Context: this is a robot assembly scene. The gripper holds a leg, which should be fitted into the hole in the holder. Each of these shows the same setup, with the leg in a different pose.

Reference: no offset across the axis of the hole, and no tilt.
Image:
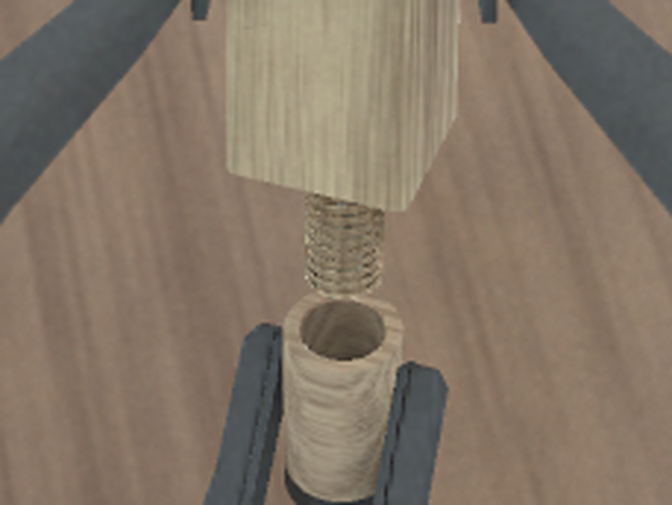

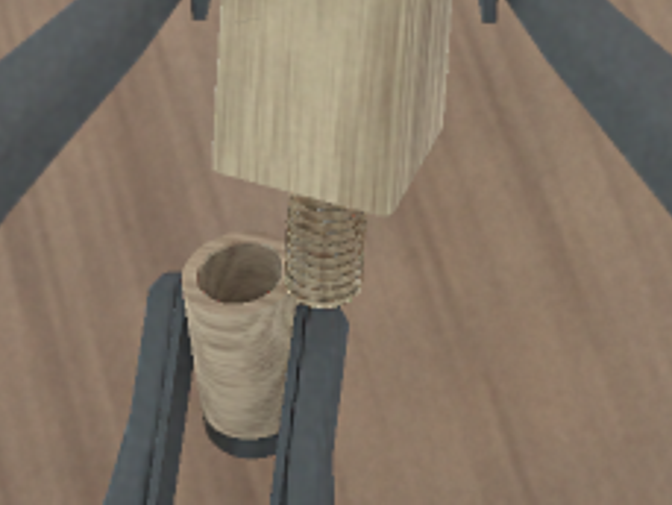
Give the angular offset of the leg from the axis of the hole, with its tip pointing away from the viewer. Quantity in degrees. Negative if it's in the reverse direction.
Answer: -4
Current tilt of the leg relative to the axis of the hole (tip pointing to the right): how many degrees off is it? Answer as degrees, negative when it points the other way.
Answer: -8
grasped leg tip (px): x=322, y=283
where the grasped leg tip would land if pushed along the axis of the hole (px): x=324, y=299

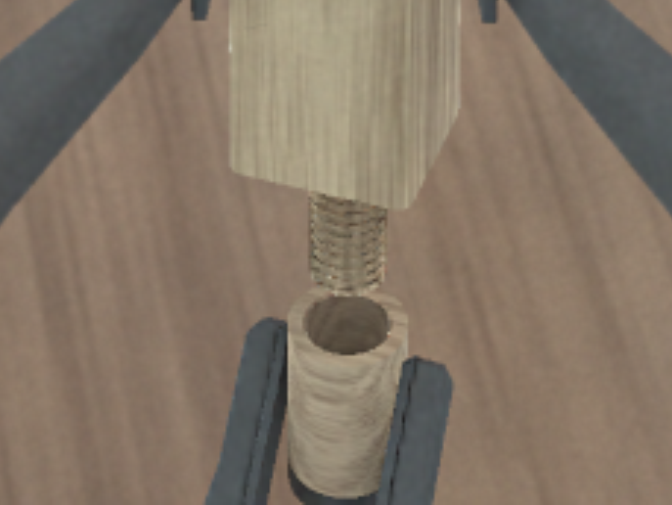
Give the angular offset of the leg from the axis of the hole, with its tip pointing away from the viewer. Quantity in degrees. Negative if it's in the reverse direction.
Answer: 1
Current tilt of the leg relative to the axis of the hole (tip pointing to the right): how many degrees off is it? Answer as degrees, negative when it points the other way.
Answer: 1
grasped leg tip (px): x=348, y=271
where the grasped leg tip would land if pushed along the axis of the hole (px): x=347, y=311

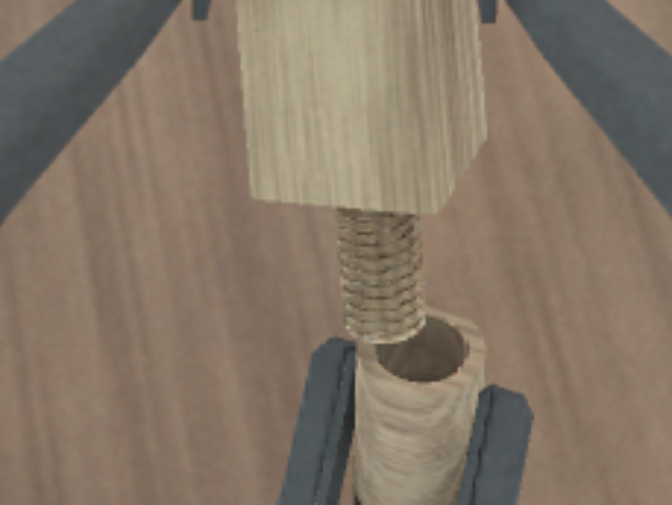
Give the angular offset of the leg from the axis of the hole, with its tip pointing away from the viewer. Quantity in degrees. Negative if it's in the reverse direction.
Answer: -11
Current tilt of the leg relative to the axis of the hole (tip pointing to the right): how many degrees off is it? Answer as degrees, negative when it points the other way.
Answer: 6
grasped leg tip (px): x=386, y=322
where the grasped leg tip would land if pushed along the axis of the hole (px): x=385, y=344

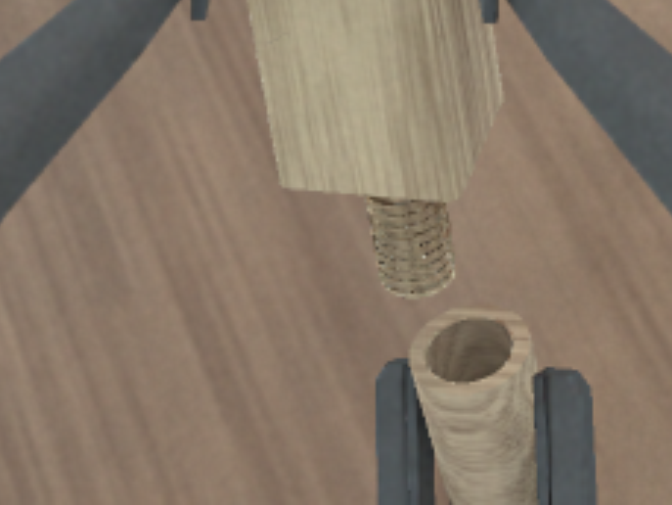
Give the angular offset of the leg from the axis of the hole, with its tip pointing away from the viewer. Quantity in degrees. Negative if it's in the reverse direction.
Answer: 1
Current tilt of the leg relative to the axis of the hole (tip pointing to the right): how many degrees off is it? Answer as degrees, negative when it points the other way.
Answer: -5
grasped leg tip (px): x=418, y=273
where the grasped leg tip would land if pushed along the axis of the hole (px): x=434, y=329

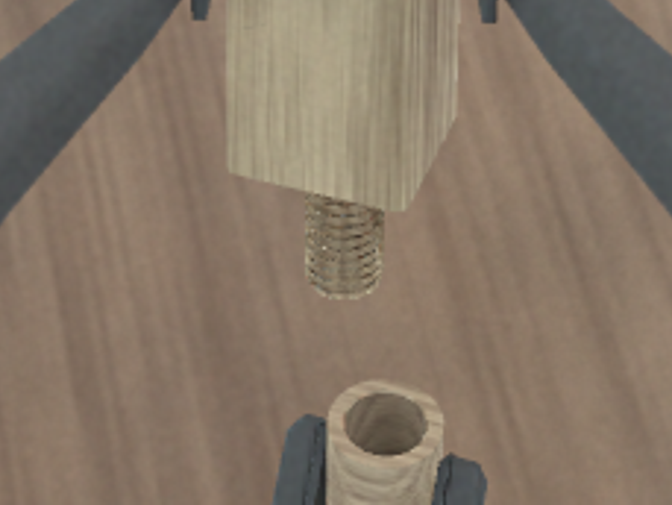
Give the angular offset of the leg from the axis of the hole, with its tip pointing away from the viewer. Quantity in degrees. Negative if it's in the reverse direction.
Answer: 1
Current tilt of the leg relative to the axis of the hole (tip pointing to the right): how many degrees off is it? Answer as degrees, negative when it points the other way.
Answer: 0
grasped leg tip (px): x=344, y=274
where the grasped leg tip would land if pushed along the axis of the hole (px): x=342, y=422

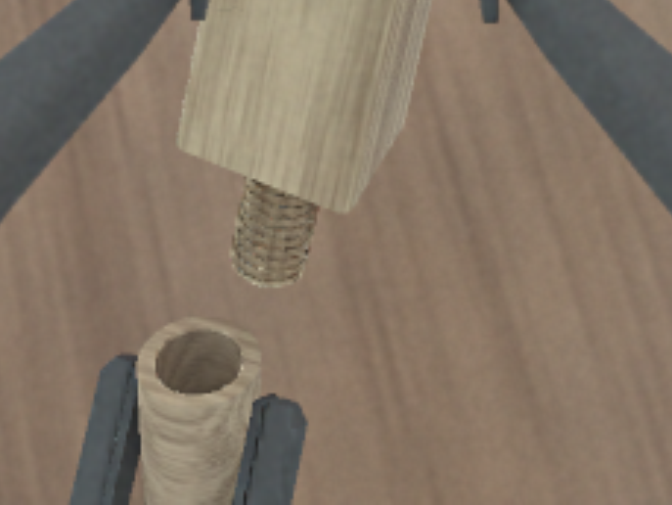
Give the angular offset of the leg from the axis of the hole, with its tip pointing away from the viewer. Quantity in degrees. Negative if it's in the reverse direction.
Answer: 2
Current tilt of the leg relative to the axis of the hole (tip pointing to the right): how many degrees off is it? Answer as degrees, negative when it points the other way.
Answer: -10
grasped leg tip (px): x=267, y=262
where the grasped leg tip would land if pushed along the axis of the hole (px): x=268, y=323
